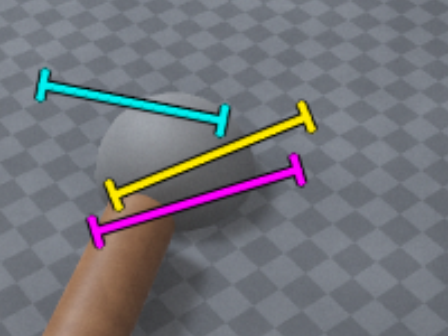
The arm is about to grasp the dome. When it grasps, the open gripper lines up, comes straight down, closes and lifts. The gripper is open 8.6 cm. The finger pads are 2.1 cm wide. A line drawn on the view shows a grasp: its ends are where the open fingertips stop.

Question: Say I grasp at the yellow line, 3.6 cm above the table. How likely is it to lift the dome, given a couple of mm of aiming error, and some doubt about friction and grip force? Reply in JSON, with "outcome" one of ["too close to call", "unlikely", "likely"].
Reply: {"outcome": "unlikely"}
